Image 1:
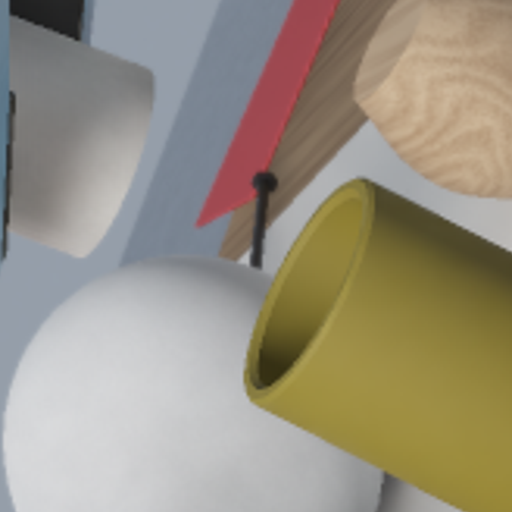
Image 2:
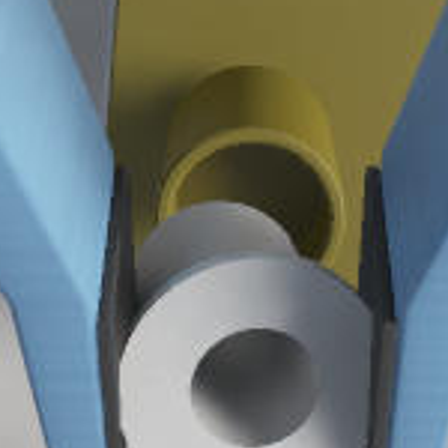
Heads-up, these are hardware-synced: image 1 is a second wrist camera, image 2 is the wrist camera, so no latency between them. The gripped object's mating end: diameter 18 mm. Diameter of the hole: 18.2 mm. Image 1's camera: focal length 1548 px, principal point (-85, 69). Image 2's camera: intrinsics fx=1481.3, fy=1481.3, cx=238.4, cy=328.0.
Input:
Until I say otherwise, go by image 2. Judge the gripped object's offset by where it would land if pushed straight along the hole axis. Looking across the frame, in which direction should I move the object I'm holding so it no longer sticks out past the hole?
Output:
To the right.

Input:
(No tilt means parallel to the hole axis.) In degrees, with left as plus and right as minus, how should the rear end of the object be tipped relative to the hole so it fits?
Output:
+9°

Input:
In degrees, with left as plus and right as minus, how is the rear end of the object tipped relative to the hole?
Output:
-9°

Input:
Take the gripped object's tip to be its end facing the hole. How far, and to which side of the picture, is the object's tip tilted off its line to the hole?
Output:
9° to the left
